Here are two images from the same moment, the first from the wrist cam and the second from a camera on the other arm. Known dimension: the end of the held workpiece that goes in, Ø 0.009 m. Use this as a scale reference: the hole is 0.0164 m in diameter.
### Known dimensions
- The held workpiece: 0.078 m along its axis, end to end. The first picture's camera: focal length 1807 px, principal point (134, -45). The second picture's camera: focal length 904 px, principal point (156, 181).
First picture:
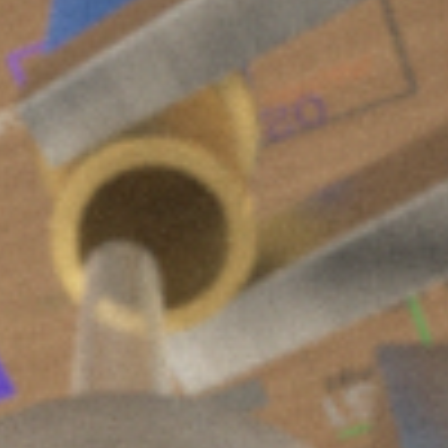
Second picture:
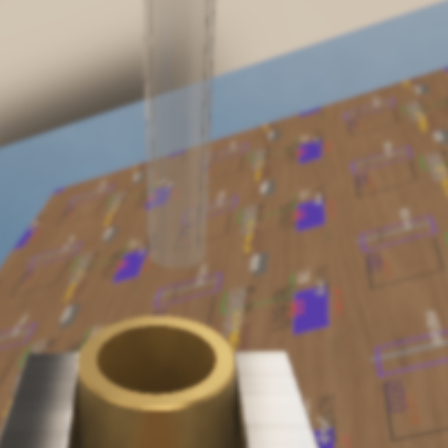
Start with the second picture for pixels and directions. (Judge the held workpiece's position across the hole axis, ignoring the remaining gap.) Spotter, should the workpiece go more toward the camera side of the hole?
Yes
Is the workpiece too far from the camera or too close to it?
Too far from the camera, by 2.5 mm.
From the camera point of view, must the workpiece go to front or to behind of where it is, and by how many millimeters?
To front, 2.5 mm
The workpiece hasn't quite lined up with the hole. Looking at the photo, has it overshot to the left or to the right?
It has overshot to the right.
